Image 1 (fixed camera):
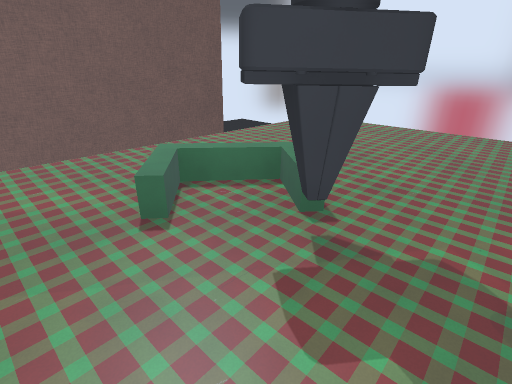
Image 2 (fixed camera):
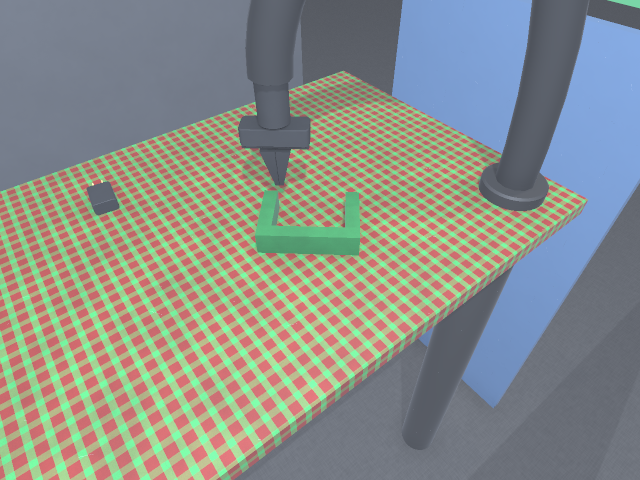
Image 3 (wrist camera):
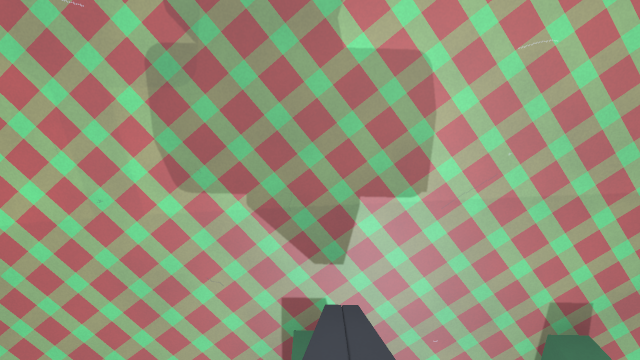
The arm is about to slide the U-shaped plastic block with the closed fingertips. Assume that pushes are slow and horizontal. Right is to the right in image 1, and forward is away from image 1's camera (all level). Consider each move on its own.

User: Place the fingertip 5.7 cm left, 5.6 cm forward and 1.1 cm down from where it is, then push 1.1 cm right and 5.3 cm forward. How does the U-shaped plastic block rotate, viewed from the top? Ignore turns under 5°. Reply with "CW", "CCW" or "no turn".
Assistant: no turn

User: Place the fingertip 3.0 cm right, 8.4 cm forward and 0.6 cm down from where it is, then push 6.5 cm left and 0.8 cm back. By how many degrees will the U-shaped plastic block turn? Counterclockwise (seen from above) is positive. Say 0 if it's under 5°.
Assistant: 0

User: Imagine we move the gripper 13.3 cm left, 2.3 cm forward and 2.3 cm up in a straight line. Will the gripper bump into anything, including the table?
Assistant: No.

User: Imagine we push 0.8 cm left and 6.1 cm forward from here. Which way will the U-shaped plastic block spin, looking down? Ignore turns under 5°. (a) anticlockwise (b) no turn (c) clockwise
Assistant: a

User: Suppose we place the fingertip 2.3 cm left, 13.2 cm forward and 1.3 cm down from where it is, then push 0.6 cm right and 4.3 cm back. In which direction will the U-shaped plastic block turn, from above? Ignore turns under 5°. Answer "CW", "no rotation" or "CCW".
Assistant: CW

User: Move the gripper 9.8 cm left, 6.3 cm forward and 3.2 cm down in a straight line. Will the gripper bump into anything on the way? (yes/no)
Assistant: yes

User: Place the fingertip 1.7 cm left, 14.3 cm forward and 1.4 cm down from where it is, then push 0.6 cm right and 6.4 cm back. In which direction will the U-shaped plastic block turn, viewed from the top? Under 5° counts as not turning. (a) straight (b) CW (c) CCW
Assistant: b

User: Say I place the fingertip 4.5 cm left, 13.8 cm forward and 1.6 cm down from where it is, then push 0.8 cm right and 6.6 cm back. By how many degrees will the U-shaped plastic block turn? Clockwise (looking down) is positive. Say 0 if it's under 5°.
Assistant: 16

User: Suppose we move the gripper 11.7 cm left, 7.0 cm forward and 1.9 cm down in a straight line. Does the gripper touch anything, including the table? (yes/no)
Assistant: yes
